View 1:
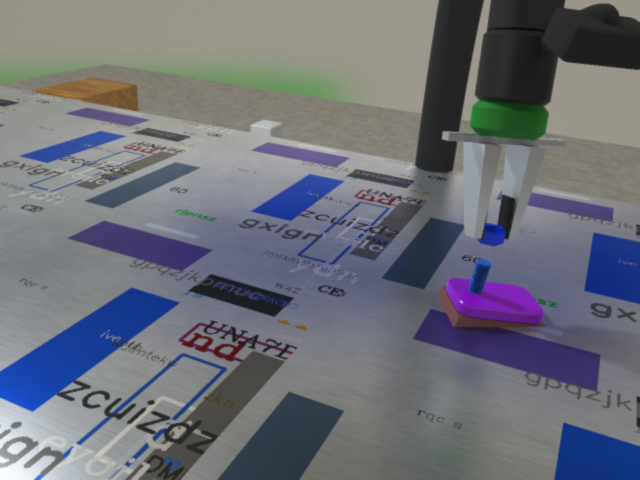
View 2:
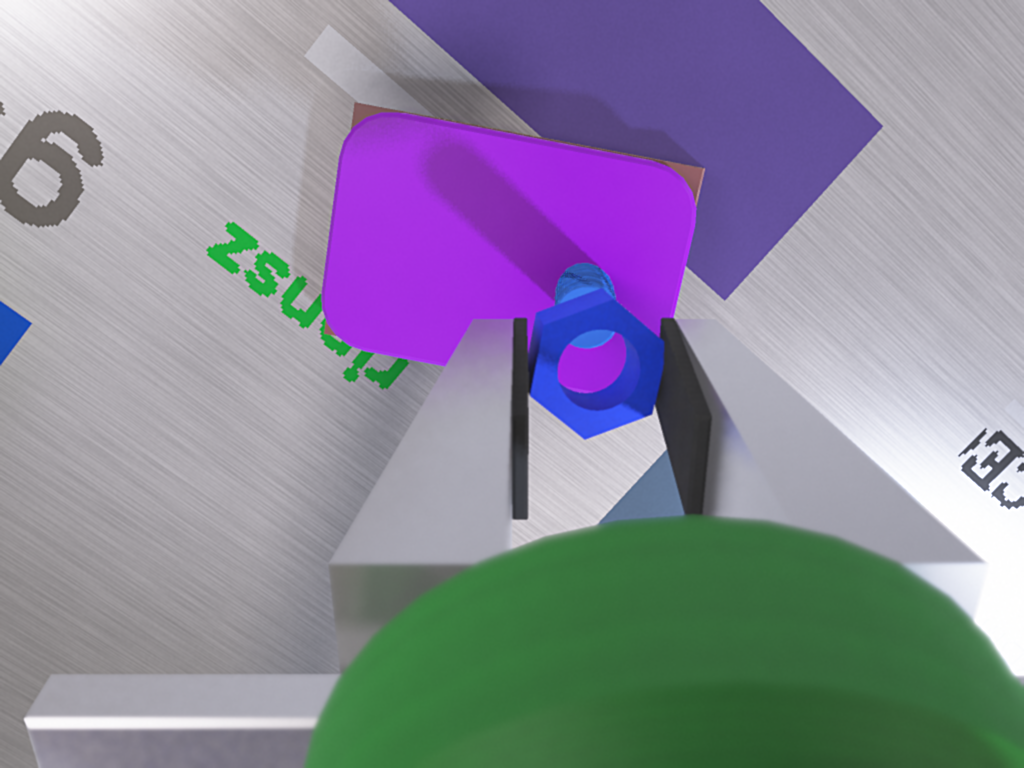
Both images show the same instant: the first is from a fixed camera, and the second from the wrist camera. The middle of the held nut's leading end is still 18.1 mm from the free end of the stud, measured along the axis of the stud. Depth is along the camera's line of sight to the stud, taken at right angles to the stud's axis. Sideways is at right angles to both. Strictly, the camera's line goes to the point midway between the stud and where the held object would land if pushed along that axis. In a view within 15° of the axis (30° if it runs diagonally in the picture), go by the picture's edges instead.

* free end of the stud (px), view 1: (484, 261)
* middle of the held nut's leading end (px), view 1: (489, 240)
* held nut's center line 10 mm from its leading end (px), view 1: (491, 229)
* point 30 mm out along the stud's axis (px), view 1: (495, 228)
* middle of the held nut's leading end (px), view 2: (587, 355)
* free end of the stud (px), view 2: (586, 317)
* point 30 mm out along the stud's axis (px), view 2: (589, 357)
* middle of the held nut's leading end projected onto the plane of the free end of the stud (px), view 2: (585, 331)
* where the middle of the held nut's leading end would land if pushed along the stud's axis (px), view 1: (483, 260)
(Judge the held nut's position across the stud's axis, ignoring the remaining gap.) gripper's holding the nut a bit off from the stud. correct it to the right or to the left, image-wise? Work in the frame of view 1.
to the right
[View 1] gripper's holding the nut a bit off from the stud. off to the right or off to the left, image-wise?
to the left
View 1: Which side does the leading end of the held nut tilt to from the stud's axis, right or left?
right
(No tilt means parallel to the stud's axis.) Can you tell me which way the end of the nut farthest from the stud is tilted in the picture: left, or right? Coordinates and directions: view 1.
Left
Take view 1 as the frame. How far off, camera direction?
2 mm too far from the camera.
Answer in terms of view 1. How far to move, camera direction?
2 mm toward the camera.
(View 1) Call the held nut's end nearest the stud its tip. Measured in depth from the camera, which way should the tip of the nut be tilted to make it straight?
Toward the camera
